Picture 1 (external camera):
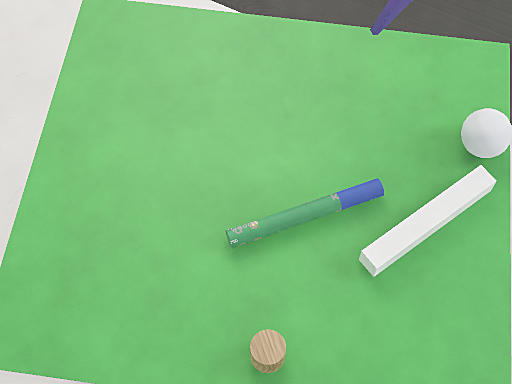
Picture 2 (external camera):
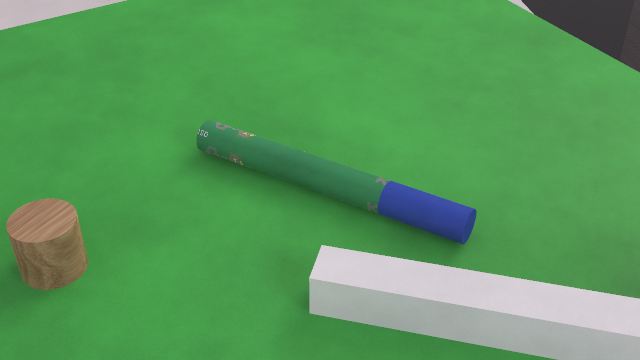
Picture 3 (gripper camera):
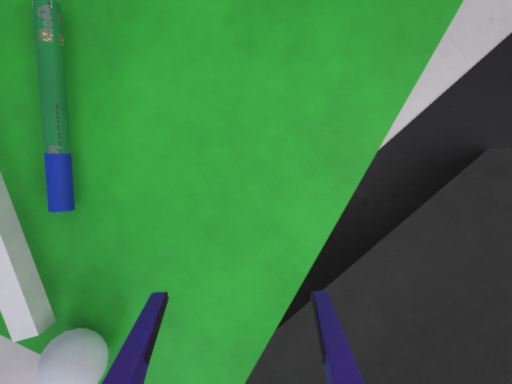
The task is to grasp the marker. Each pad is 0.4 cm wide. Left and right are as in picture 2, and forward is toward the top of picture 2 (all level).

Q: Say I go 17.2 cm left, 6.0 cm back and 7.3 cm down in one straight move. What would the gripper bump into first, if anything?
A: Nothing
